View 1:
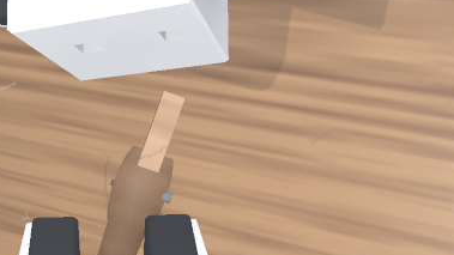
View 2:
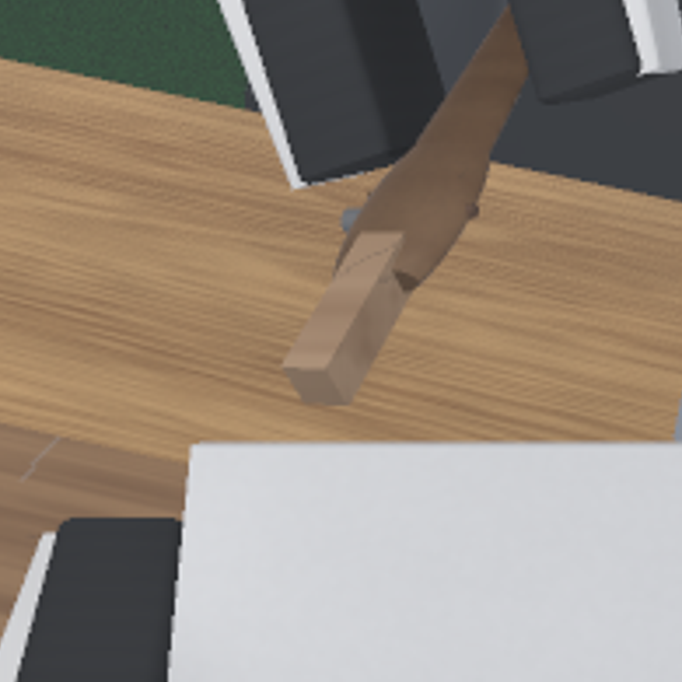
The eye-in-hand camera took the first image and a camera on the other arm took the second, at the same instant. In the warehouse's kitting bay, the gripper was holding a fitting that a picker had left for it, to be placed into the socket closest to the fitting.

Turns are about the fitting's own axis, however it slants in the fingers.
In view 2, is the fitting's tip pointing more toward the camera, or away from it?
toward
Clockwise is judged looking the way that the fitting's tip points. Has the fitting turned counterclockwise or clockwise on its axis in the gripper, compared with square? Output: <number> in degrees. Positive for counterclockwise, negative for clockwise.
2
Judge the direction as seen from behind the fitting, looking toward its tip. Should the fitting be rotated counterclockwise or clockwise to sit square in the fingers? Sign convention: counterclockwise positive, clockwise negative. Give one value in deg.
-2
